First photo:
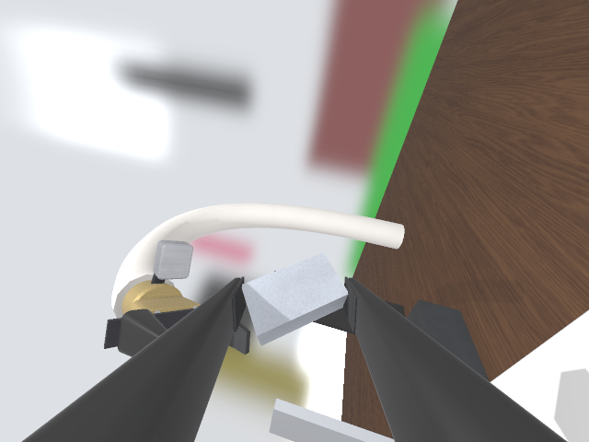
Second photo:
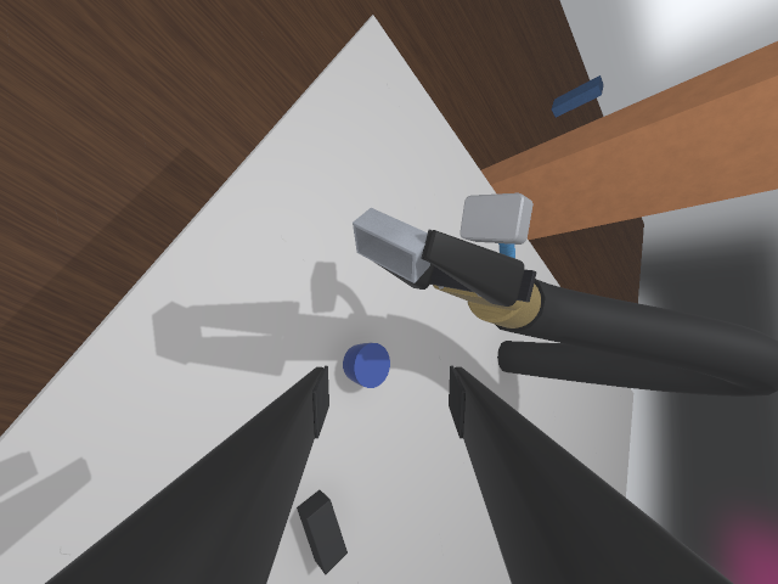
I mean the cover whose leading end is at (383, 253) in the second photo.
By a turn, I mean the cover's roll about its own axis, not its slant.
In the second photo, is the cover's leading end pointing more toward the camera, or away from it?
toward
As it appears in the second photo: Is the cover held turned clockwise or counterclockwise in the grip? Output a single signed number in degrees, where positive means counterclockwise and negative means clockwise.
-24
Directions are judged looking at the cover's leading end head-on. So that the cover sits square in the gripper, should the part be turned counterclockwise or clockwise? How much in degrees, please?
counterclockwise, 24 degrees
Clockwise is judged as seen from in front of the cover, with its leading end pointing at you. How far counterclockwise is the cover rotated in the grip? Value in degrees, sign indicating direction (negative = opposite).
-24
